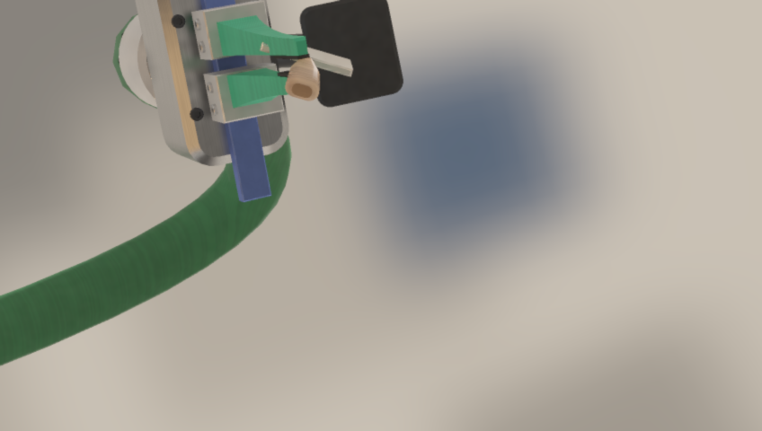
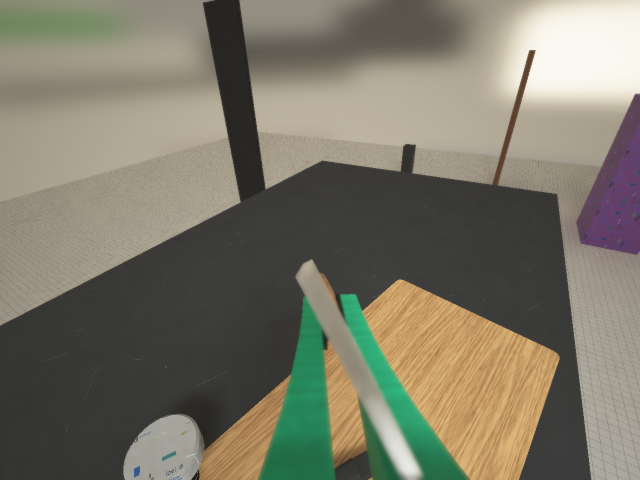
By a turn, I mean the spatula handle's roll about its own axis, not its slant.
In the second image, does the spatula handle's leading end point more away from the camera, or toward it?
Away
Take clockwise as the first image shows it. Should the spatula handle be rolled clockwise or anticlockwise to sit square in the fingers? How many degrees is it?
26° anticlockwise
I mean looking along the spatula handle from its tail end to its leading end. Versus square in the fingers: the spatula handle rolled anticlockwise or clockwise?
Anticlockwise
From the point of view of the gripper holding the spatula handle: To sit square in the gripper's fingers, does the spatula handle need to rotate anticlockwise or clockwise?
Clockwise
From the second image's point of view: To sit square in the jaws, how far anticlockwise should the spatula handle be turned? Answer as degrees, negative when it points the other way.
-26
